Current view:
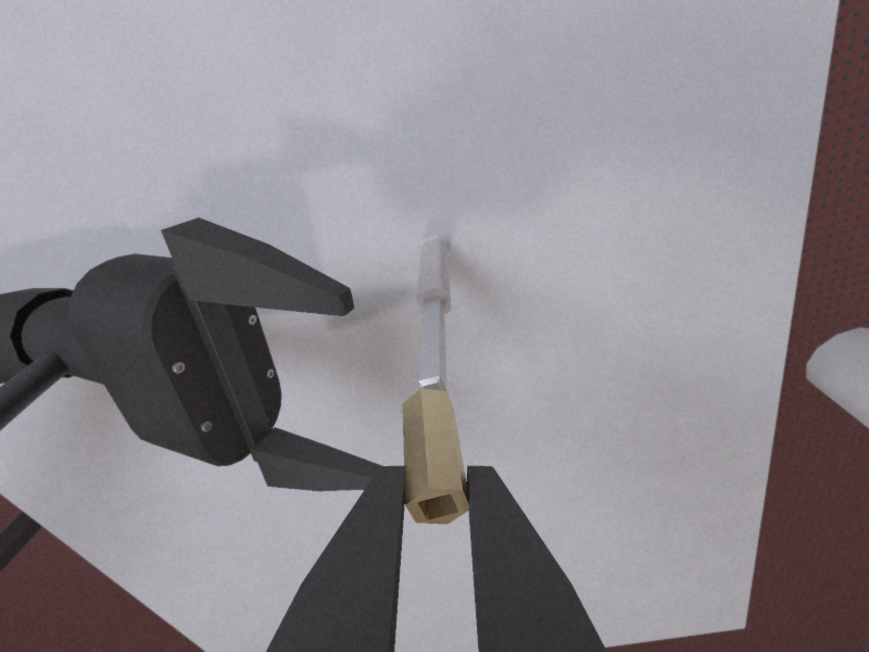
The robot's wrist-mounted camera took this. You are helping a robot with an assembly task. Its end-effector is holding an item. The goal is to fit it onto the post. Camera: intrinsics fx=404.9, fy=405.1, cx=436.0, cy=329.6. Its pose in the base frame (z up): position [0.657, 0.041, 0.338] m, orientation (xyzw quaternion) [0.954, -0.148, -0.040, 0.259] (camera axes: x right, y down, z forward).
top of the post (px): [432, 390]
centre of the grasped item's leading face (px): [428, 406]
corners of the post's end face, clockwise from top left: [419, 385], [439, 380], [445, 395], [426, 400]
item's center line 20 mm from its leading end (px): [432, 449]
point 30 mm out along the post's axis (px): [431, 448]
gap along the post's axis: 9.3 mm
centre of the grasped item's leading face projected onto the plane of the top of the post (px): [429, 390]
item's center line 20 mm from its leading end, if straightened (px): [427, 447]
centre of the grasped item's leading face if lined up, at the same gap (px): [432, 406]
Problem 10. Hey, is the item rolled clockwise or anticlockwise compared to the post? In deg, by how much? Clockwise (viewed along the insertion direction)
1 degree clockwise
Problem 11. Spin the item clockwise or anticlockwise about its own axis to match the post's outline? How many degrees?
1 degree anticlockwise
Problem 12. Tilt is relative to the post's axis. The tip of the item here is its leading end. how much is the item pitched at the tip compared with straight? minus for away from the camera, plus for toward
+4°
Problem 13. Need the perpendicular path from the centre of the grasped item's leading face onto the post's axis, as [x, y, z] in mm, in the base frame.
[1.3, -0.5, 0.0]
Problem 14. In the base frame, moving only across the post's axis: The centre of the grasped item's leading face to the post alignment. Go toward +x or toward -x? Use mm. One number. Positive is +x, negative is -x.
1.3
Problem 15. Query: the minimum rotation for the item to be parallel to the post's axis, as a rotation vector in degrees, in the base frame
[-5, -4, 0]
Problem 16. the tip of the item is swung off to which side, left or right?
left
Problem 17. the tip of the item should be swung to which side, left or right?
right
